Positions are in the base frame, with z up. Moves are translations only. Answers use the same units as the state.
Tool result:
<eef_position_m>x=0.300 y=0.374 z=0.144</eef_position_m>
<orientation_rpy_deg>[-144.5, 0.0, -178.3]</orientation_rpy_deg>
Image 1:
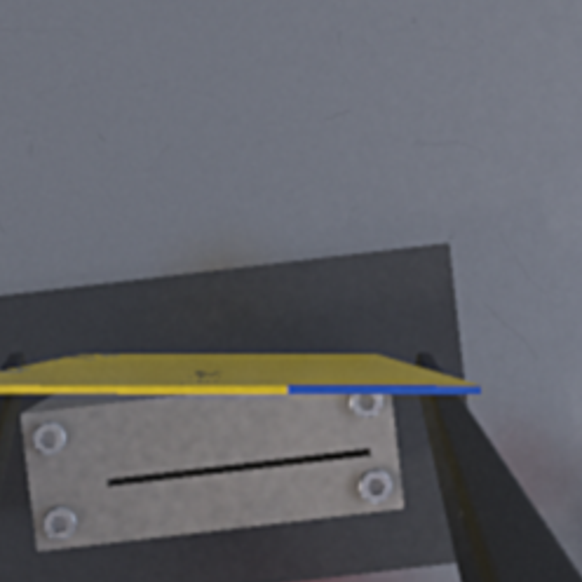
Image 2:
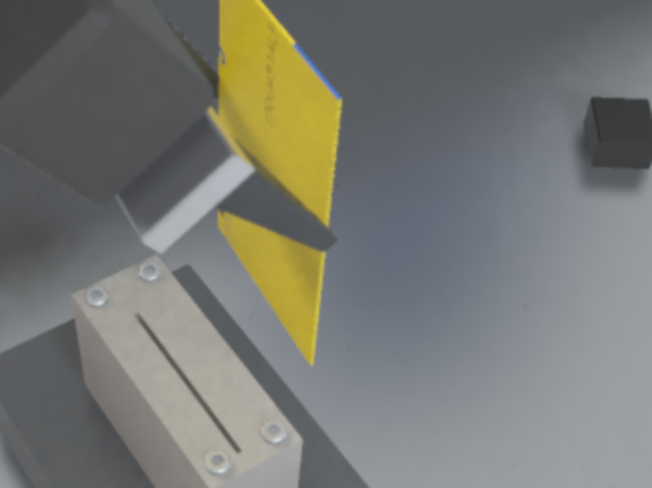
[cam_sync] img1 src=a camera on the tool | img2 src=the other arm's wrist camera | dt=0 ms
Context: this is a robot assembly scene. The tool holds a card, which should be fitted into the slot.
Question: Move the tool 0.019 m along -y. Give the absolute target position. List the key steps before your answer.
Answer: Now at x=0.300 y=0.374 z=0.144
Move by x=0.000 y=-0.019 z=0.000
x: 0.300 + 0.000 = 0.300
y: 0.374 - 0.019 = 0.355
z: 0.144 + 0.000 = 0.144
=> x=0.300 y=0.355 z=0.144
